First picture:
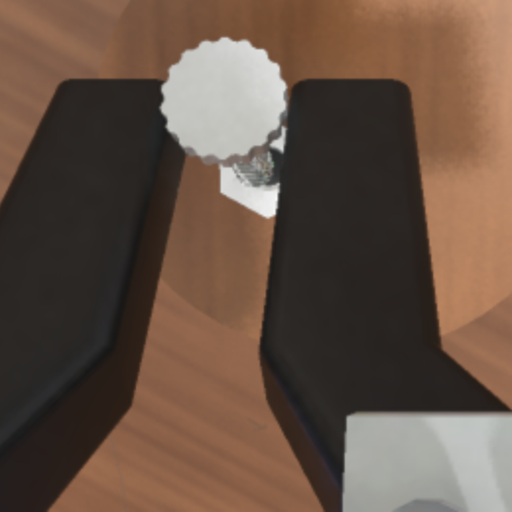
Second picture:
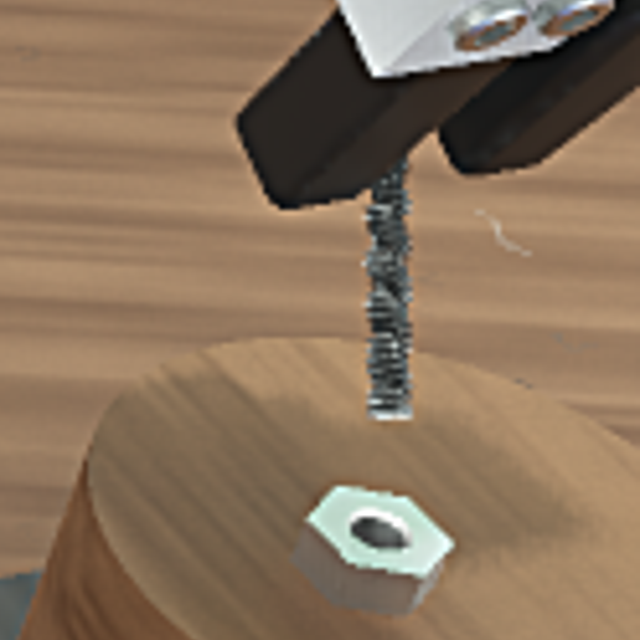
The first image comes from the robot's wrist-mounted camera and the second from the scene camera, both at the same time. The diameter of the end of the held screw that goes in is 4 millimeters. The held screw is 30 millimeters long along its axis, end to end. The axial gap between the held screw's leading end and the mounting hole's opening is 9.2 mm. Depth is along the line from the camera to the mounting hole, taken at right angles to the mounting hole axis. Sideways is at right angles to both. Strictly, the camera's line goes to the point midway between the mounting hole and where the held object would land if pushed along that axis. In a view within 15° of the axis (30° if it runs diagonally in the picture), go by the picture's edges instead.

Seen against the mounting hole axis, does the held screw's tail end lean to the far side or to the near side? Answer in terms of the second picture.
Far side
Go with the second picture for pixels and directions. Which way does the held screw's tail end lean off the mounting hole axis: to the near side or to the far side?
Far side
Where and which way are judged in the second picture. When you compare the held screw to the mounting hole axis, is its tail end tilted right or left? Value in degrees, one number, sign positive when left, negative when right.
23
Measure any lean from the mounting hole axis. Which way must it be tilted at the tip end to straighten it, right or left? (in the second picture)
left
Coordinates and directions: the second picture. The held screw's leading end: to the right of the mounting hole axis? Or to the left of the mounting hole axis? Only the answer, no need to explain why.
Left
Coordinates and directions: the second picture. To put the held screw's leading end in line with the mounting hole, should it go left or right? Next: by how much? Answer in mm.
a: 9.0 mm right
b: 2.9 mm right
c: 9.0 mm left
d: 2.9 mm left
b
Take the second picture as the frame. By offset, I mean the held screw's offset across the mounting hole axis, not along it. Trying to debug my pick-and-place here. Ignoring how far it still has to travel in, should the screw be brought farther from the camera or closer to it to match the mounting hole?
Closer
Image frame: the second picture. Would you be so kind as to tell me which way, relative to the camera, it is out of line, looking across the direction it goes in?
Away from the camera
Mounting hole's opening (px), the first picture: (267, 168)
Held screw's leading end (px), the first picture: (254, 169)
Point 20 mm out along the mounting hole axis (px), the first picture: (239, 252)
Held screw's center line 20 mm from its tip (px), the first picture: (236, 127)
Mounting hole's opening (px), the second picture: (380, 530)
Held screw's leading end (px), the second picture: (389, 416)
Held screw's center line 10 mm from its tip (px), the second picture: (388, 295)
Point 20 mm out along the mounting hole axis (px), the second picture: (462, 339)
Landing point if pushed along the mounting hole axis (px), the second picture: (353, 502)
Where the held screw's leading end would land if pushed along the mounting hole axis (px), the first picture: (266, 136)
